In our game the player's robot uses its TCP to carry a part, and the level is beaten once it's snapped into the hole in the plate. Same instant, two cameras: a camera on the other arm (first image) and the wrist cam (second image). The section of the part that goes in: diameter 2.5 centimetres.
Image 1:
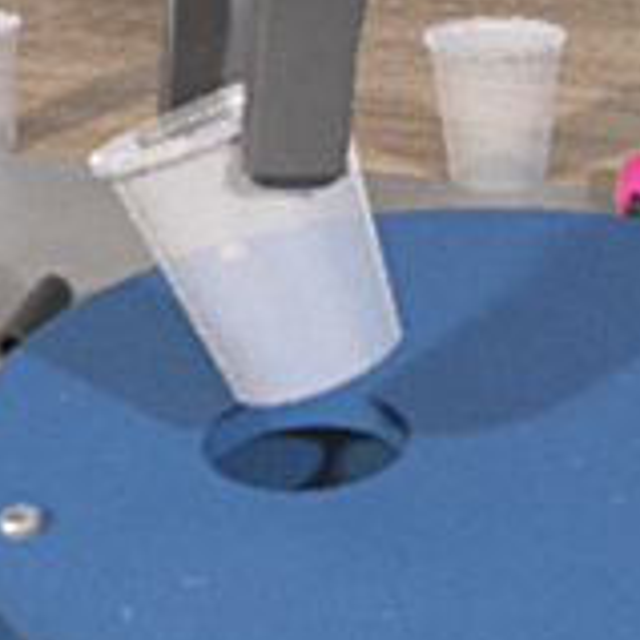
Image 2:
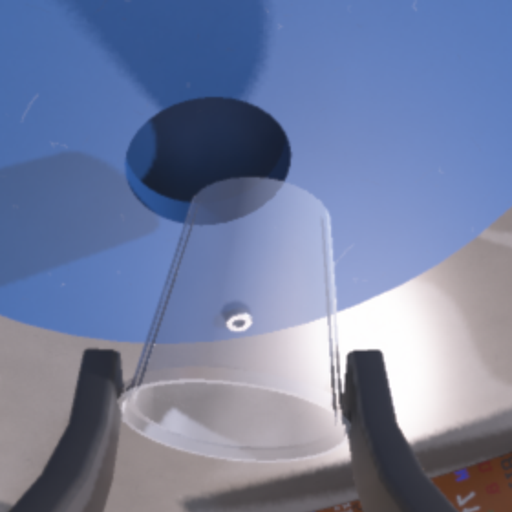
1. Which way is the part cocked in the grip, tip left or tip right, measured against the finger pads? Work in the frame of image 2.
right
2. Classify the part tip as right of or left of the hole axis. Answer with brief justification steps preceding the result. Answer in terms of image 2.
Tip at (259, 218), hole at (208, 164)
Gap along the axis ≈ 16.0 mm
Pushed straight in, it lands at (247, 161)
Its miss has a component of 39.3 px right
Scale that way ≈ 5.24 px/mm
Offset = 39.3 / 5.24 = 7.5 mm
=> right
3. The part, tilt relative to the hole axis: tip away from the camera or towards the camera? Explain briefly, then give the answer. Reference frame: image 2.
If it were straight, the part would be seen about 44° from end-on
It's seen about 57° from end-on
Its rear end leans 57 - 44 = 13° away from the camera, so its tip points towards the camera
=> towards
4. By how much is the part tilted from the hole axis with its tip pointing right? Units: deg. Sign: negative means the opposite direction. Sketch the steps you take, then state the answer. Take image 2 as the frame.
Tip at (259, 218)
30 mm back along its center line: (240, 372)
If it were straight, that would be at (287, 349)
The difference has a component of 50.0 px left
At about 6.4 px/mm, that's 50.0 / 6.4 = 7.8 mm
Its rear end leans asin(7.8 / 30) = 15° that way, so its tip points right
=> 15
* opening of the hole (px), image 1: (305, 437)
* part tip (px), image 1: (318, 363)
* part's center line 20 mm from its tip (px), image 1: (266, 236)
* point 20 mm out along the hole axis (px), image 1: (297, 318)
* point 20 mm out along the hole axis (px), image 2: (219, 237)
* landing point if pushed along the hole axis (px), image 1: (324, 459)
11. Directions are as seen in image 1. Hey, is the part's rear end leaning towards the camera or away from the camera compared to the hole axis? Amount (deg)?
8° away
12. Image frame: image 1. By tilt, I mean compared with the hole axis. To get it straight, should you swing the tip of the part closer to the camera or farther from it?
farther
